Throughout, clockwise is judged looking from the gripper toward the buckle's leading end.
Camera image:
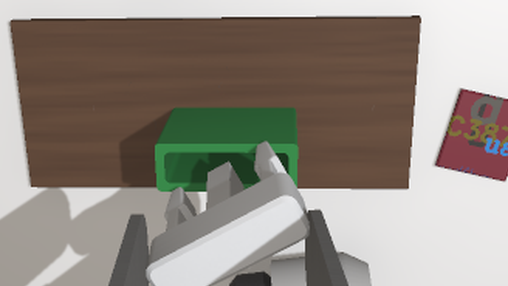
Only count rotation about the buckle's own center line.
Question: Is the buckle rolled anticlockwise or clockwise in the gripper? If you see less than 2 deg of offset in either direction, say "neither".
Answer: Anticlockwise
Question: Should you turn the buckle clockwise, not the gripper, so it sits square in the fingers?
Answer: Yes
